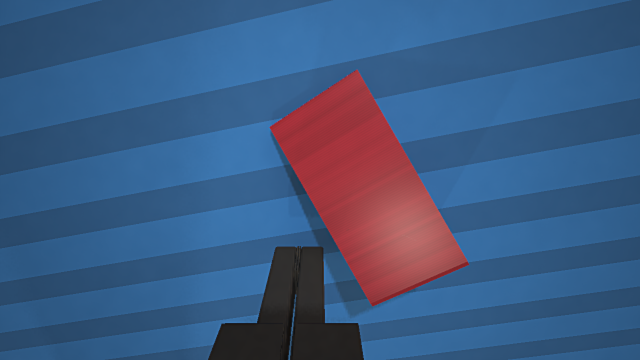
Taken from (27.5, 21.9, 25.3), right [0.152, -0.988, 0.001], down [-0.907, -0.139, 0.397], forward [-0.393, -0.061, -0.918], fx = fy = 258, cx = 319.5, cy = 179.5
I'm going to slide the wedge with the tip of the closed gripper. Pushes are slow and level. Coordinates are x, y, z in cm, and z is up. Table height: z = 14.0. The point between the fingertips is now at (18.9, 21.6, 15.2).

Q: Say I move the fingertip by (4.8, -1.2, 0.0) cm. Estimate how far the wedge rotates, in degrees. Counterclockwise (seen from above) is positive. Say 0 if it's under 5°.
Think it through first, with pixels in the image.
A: The push goes from (299, 257) to (341, 171).
In the image, it goes mostly up.
The center of mass is at (375, 206).
The push's line passes left of the center of mass.
Pushing up, left of the center of mass, turns it clockwise.
Answer: -37
